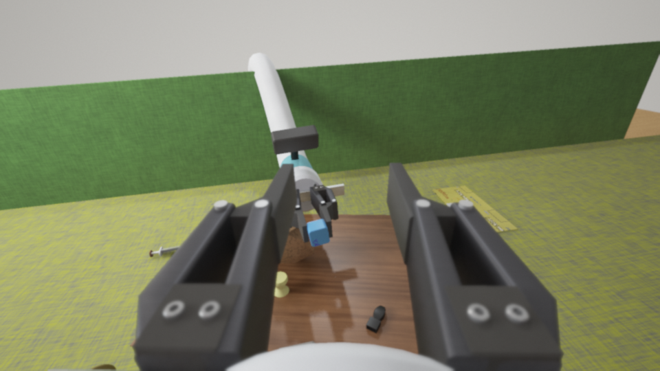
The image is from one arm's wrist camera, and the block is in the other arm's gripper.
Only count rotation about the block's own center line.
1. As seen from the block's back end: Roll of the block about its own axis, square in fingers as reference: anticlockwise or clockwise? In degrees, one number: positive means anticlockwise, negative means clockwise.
-6
